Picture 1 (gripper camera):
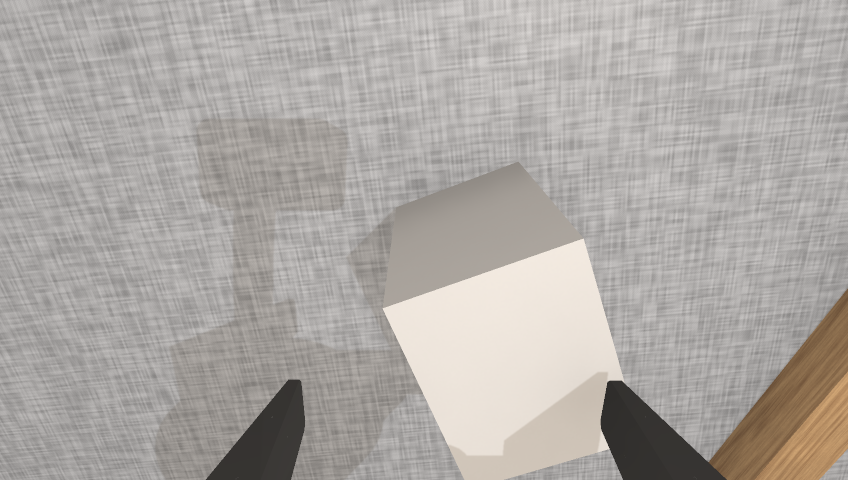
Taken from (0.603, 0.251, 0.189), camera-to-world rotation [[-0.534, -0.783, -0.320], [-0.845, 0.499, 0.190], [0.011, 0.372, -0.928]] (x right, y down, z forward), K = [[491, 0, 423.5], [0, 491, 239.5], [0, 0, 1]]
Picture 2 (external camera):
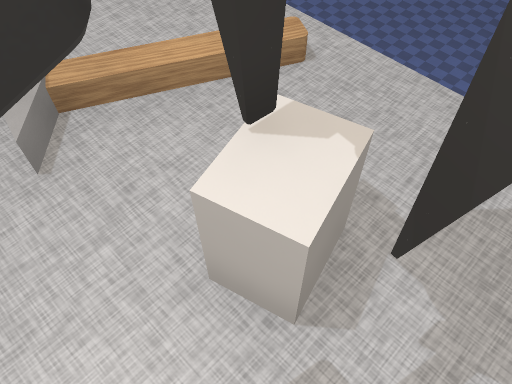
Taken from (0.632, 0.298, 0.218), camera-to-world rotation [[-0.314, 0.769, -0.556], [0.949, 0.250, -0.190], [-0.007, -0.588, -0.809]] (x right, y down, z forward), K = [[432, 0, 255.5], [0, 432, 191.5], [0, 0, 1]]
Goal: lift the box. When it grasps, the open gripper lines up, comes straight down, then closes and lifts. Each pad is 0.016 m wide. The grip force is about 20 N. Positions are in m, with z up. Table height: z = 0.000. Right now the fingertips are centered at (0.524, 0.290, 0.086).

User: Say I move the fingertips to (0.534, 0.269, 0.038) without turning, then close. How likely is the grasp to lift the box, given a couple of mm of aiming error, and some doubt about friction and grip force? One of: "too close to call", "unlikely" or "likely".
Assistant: likely

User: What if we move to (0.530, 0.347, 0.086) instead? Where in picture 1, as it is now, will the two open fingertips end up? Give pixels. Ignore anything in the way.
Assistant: (128, 475) and (410, 475)

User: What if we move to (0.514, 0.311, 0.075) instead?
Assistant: (276, 429) and (541, 429)

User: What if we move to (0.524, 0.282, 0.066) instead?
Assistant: (340, 344) and (607, 345)

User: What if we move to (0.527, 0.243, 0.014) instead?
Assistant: (441, 213) and (649, 214)
